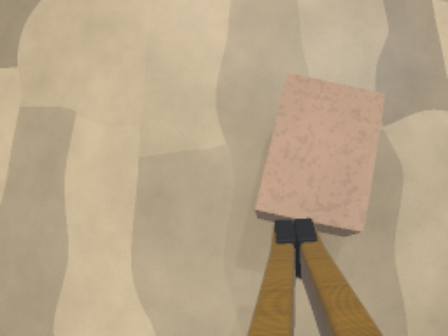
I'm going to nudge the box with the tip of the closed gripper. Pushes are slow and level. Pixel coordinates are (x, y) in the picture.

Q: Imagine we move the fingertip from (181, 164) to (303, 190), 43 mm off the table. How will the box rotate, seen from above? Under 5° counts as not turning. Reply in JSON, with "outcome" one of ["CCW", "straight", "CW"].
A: {"outcome": "CCW"}
